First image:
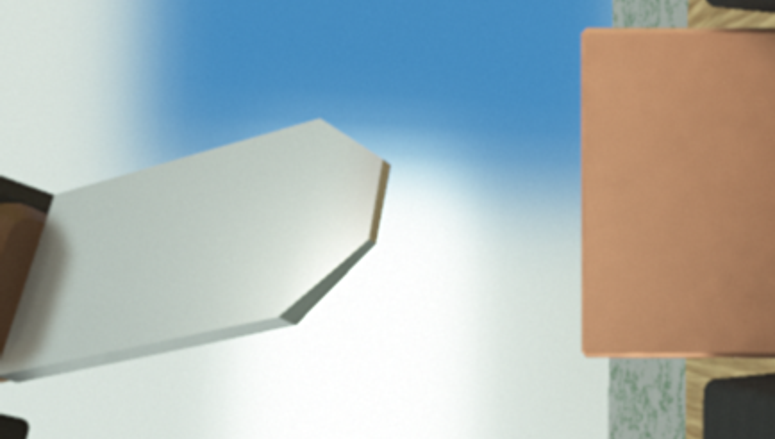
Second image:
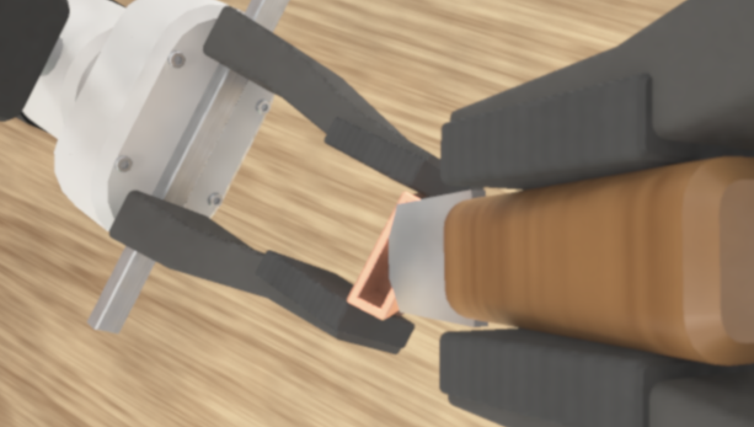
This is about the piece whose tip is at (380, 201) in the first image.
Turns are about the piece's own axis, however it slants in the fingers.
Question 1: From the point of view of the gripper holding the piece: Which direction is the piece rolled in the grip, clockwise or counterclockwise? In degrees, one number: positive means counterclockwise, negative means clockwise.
1.8

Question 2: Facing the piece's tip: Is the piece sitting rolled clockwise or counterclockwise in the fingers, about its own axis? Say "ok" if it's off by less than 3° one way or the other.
ok
